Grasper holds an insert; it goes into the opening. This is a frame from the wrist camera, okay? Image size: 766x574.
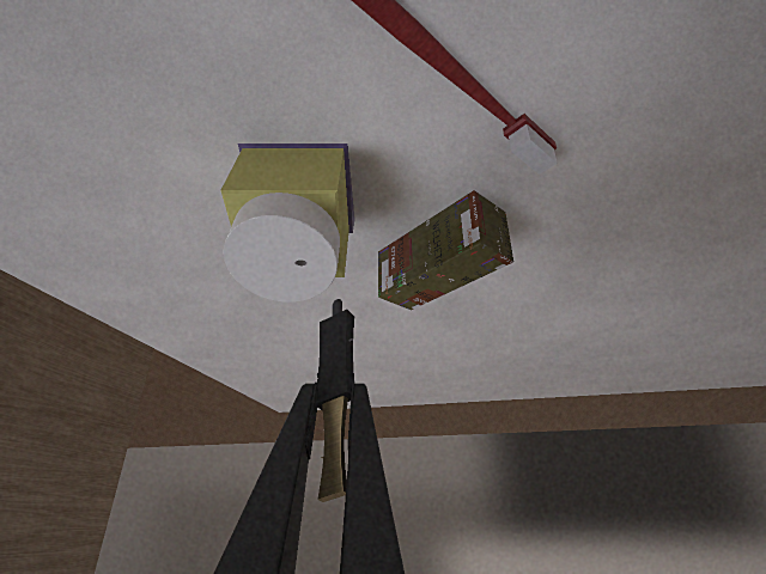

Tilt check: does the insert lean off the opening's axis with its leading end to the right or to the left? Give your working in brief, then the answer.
Leading end at [337, 301]
50 mm back along its center line: [334, 426]
If it were straight, that would be at [323, 426]
The difference has a component of 10.5 px to the right
At about 3.56 px/mm, that's 10.5 / 3.56 = 2.9 mm
Its rear end leans asin(2.9 / 50) = 3° that way, so its leading end points to the left
So: left
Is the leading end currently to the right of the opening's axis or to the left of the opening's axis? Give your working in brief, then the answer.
Leading end at [337, 301], opening at [301, 263]
Gap along the axis ≈ 21.1 mm
Pushed straight in, it lands at [341, 263]
Its miss has a component of 39.9 px to the right
Scale that way ≈ 2.53 px/mm
Offset = 39.9 / 2.53 = 15.8 mm
So: right
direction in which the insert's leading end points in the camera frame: [-0.06, -0.68, 0.73]
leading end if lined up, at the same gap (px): [293, 300]
